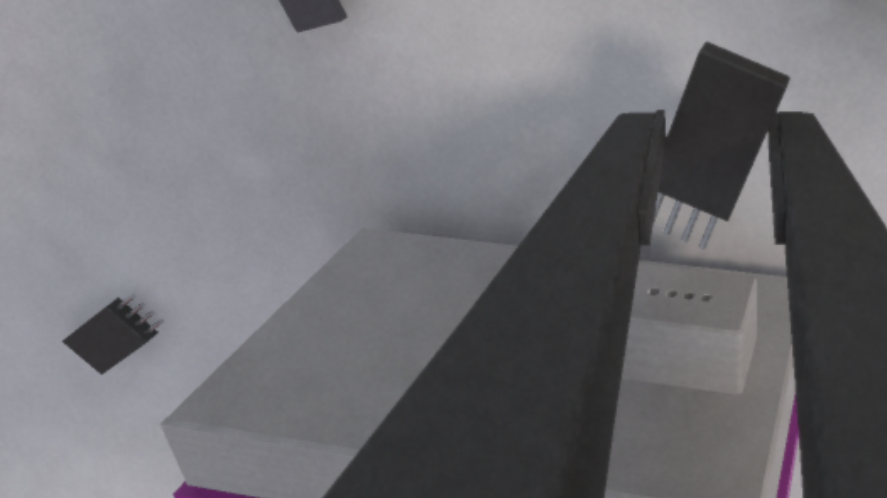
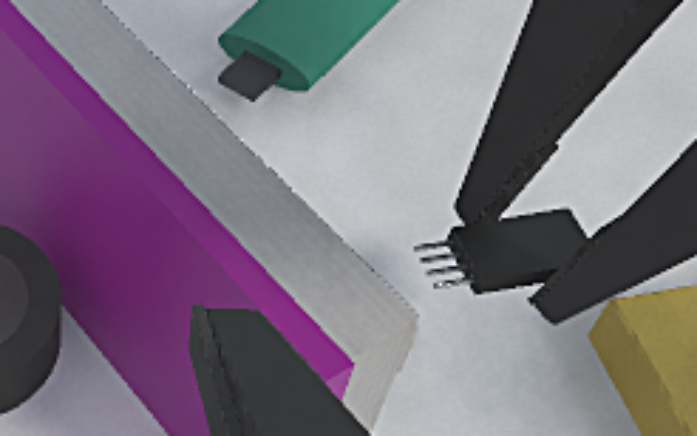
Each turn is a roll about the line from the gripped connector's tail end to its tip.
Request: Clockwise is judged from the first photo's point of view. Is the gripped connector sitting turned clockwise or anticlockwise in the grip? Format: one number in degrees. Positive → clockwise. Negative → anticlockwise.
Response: 12
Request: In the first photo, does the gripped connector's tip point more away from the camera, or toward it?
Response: Away
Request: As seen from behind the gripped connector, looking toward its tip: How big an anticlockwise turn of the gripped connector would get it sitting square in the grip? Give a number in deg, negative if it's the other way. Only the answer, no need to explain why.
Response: 12
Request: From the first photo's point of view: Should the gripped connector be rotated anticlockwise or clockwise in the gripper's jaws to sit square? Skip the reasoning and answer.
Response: Anticlockwise
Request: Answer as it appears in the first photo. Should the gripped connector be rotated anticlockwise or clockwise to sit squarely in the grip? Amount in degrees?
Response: Anticlockwise, 12°
